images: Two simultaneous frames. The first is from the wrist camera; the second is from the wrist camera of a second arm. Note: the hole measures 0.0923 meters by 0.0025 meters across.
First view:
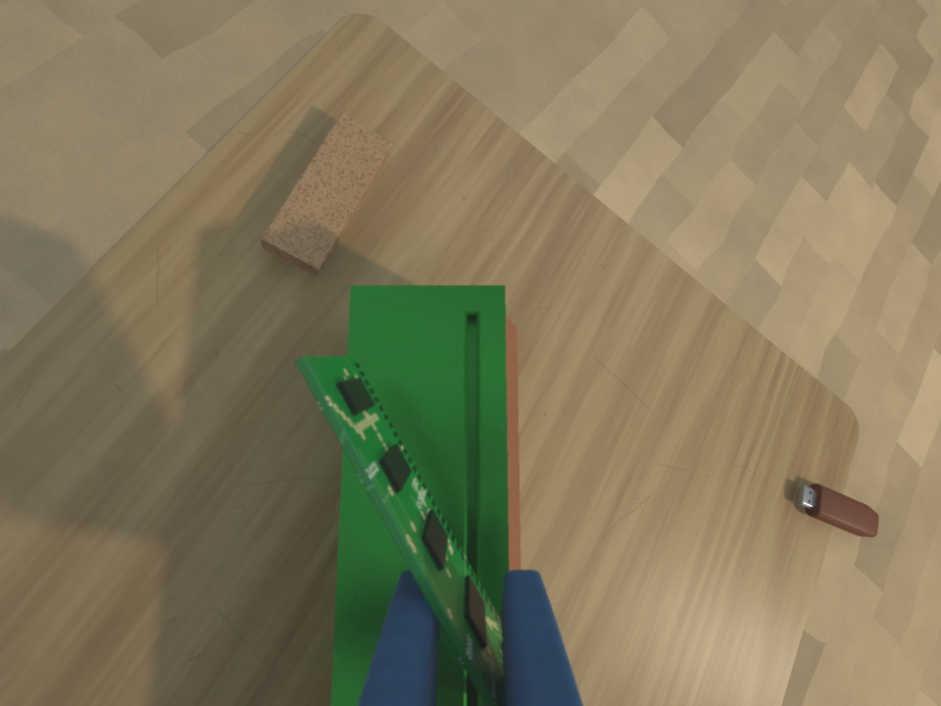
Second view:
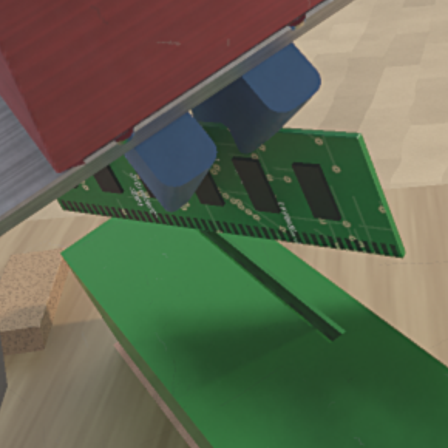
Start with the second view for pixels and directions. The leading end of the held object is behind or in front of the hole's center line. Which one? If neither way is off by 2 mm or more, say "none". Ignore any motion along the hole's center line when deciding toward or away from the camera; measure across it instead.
in front
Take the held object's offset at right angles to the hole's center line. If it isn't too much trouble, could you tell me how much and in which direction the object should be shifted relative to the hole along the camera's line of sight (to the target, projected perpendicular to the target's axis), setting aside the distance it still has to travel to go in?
9 mm away from the camera
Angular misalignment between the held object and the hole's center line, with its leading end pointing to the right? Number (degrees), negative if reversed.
-2
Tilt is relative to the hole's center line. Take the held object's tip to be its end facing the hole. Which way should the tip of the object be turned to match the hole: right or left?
Right
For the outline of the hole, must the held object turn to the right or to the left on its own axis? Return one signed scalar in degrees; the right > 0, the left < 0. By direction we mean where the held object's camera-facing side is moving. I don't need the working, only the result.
-29
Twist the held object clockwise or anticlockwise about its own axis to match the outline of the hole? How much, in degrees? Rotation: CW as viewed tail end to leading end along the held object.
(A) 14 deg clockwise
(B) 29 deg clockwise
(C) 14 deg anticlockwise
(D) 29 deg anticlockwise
B
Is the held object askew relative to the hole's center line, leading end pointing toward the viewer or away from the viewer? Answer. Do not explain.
away
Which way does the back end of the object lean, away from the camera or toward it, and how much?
Toward the camera, 10 degrees.
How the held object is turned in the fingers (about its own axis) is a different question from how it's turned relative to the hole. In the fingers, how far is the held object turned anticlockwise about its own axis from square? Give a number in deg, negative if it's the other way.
29
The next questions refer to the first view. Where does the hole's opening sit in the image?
(472, 503)
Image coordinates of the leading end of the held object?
(458, 551)
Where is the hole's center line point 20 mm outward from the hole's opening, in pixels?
(472, 515)
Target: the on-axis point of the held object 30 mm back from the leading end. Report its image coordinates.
(454, 631)
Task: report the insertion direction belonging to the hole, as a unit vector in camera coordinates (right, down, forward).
[0.00, 0.18, 0.98]
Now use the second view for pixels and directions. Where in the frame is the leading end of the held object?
(216, 229)
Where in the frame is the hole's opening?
(236, 253)
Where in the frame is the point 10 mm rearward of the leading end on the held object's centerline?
(199, 197)
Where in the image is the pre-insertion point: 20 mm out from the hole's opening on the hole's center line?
(198, 186)
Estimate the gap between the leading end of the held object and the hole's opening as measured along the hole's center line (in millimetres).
13 mm
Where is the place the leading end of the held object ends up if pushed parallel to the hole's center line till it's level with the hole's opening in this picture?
(241, 273)
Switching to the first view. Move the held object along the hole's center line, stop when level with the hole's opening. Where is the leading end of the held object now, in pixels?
(460, 540)
